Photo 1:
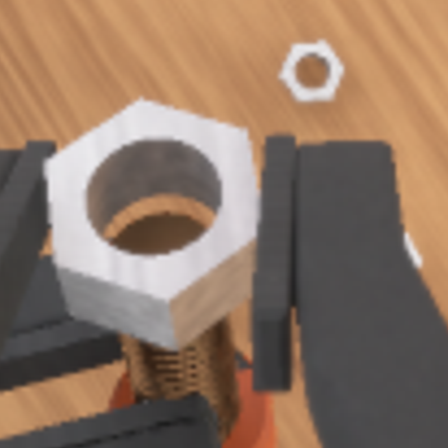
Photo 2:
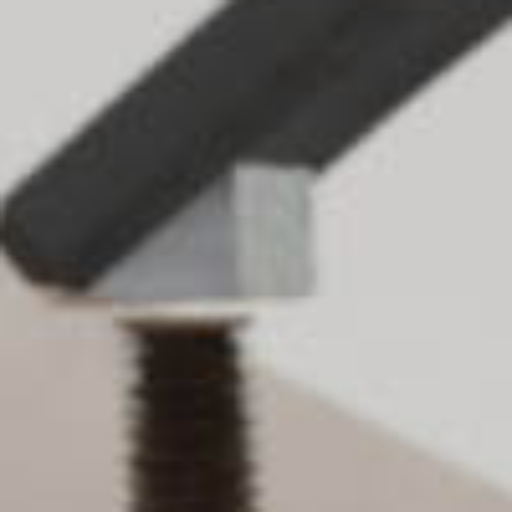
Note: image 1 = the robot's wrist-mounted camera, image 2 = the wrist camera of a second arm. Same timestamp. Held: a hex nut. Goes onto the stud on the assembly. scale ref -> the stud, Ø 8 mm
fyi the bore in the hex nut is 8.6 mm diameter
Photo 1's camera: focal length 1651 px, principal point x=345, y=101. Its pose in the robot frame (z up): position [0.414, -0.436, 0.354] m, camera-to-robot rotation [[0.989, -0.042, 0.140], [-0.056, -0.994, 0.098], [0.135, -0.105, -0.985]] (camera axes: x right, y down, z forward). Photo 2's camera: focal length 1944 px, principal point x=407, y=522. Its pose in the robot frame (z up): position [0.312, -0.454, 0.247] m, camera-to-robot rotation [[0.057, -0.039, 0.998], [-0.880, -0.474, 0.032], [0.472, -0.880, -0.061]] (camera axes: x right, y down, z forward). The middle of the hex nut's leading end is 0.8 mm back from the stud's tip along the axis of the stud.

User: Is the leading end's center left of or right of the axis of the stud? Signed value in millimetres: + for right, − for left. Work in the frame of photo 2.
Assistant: -0.2

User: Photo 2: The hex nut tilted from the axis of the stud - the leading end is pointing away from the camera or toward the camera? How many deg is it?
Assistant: 0°

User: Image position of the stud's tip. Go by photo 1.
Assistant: x=162, y=260

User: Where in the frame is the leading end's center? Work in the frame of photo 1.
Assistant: x=163, y=251

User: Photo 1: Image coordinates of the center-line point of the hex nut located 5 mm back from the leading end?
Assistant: x=156, y=210

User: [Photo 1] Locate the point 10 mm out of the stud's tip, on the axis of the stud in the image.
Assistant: x=147, y=177

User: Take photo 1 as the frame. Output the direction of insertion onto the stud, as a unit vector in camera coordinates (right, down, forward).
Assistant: [0.00, 0.58, 0.82]

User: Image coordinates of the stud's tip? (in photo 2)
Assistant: x=184, y=316

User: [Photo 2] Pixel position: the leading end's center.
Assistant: x=180, y=301

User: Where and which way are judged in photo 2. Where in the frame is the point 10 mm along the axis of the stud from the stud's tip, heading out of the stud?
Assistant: x=176, y=128

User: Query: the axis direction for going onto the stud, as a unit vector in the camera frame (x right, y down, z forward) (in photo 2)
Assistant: [0.03, 0.99, 0.13]

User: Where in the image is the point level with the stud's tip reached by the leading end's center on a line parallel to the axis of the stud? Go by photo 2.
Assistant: x=181, y=316

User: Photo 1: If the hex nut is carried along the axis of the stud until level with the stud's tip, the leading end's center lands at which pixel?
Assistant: x=164, y=257
